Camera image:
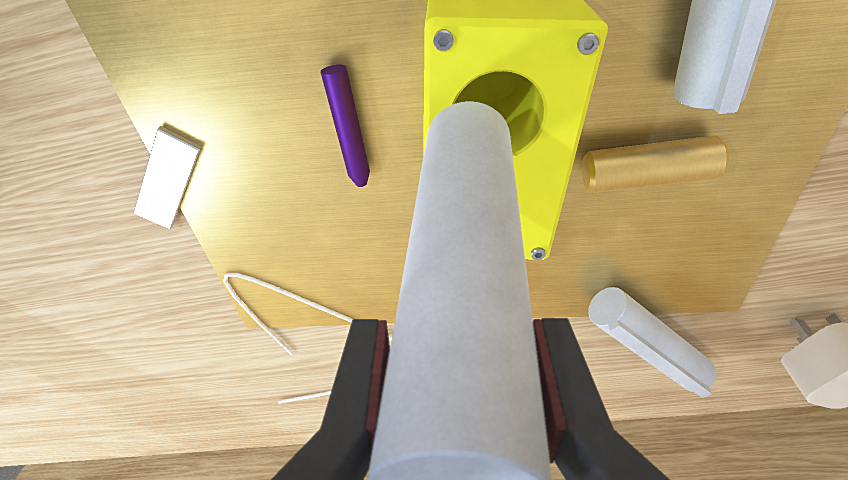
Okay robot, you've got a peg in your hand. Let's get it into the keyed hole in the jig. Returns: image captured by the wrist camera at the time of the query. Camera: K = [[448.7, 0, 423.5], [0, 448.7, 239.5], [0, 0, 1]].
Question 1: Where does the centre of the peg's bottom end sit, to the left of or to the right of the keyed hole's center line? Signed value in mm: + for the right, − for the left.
-10.1
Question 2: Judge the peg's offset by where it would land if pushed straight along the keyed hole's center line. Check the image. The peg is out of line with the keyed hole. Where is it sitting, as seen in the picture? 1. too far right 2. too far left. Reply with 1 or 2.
2
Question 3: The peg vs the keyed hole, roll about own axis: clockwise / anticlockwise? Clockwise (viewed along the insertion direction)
Anticlockwise
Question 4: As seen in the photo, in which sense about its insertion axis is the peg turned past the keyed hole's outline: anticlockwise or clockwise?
anticlockwise
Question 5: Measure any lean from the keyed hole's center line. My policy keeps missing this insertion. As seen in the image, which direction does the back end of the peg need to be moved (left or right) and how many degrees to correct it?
Right, 3 degrees
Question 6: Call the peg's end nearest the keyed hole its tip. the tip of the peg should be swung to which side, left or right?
left
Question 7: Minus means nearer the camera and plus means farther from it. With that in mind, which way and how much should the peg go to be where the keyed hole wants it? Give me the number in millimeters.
-1.5 mm
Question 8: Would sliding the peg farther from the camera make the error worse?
Yes
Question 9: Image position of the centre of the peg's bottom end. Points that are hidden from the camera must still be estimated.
(468, 140)
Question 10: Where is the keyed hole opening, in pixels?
(497, 118)
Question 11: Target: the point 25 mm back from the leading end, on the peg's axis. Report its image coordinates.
(467, 184)
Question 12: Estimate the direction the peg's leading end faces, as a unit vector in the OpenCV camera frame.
[0.09, -0.65, 0.75]
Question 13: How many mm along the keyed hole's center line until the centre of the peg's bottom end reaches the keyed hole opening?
8.5 mm
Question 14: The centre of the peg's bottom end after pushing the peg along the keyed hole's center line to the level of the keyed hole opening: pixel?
(467, 127)
